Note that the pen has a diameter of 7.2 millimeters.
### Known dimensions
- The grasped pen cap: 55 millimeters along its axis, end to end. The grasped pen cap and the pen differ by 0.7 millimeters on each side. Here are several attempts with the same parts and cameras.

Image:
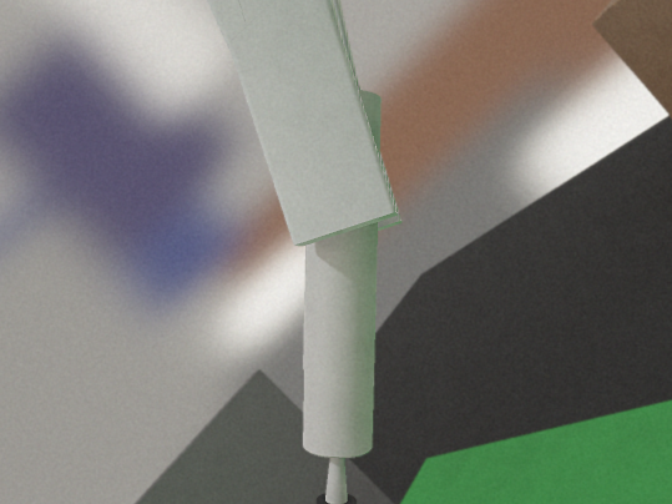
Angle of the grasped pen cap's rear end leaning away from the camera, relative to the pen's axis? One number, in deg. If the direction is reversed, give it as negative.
0.0
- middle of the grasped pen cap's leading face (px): (337, 447)
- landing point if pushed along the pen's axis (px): (337, 452)

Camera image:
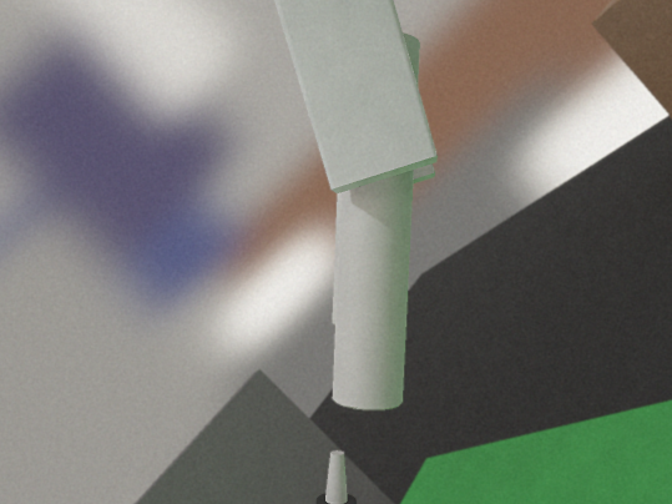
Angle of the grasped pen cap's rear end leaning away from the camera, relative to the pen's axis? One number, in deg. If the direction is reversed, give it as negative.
-1.3
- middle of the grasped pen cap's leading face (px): (367, 400)
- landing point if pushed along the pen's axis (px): (365, 454)

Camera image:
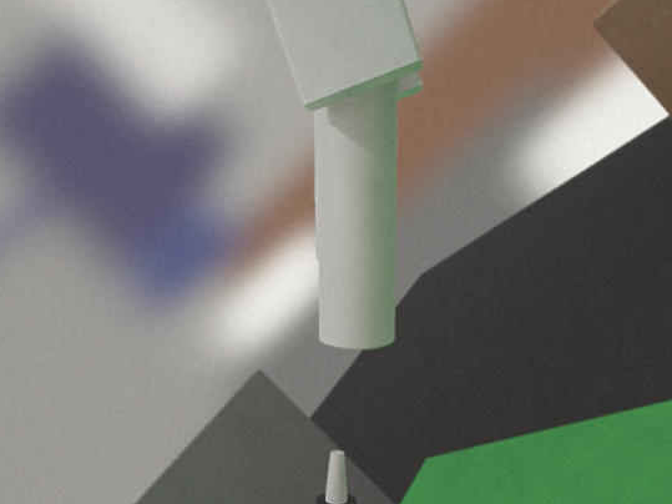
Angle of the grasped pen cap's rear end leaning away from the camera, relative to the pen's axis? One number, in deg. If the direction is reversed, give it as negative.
-7.0
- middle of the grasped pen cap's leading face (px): (356, 339)
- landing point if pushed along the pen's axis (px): (353, 467)

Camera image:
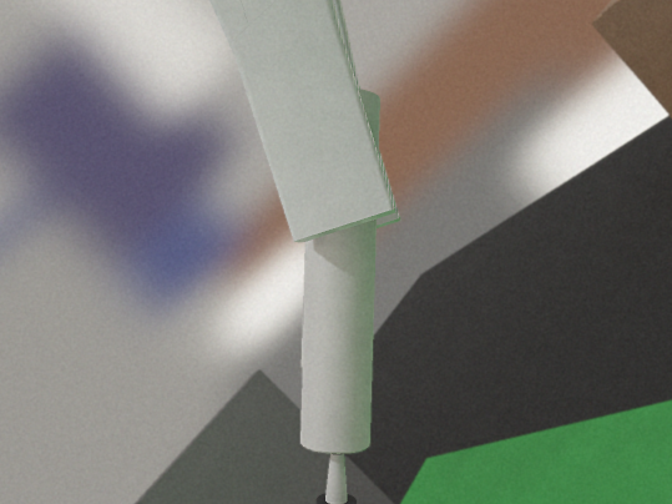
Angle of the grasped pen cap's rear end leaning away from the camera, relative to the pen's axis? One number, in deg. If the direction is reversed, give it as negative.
2.9
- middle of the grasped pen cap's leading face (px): (335, 444)
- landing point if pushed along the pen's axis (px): (334, 453)

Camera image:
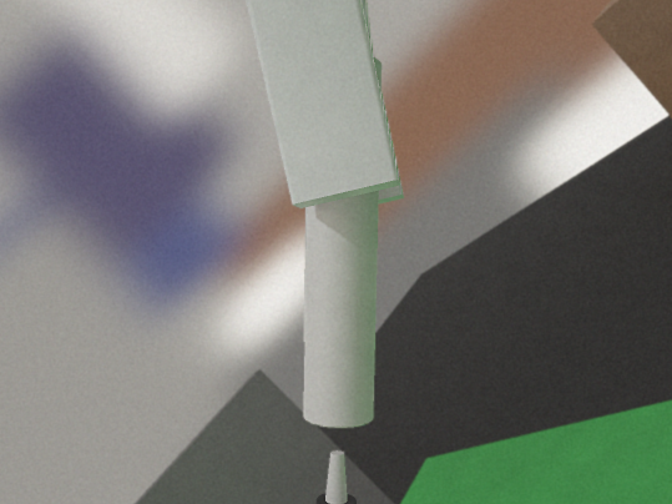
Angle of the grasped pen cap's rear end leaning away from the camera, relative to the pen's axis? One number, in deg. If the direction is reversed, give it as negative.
-0.1
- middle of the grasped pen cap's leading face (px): (338, 418)
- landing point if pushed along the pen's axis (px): (337, 454)

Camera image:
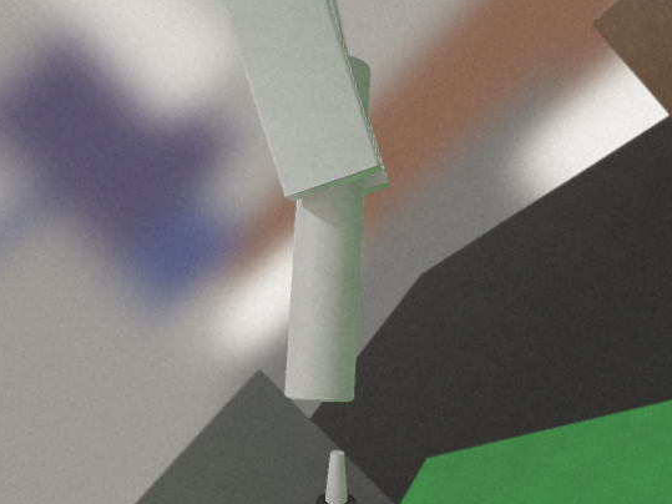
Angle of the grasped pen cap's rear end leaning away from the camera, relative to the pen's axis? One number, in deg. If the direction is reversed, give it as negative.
8.7
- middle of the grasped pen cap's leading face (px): (319, 398)
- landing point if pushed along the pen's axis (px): (318, 451)

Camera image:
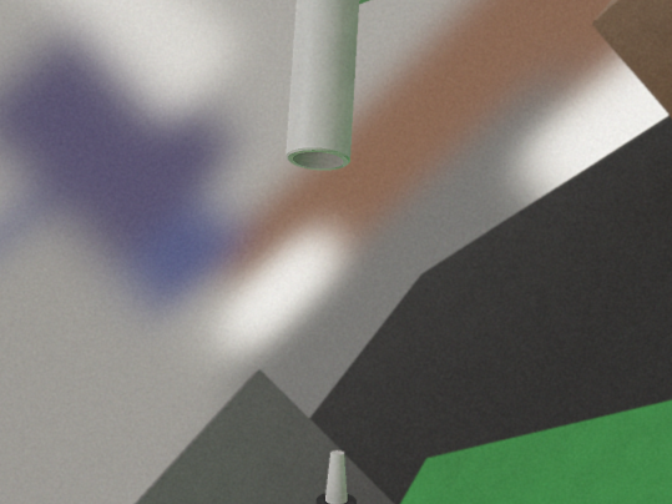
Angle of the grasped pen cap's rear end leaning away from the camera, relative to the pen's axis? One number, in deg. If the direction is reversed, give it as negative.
9.4
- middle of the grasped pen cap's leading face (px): (318, 160)
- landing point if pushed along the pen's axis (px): (312, 435)

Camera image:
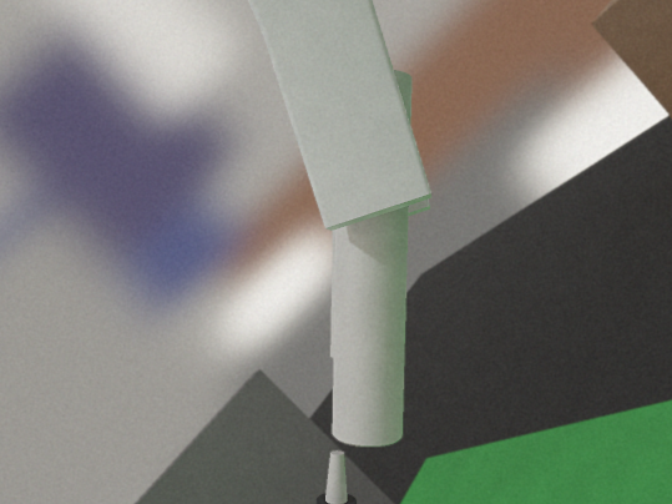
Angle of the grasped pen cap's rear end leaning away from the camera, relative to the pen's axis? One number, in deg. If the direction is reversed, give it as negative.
-2.0
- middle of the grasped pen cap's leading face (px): (367, 435)
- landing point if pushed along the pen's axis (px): (366, 455)
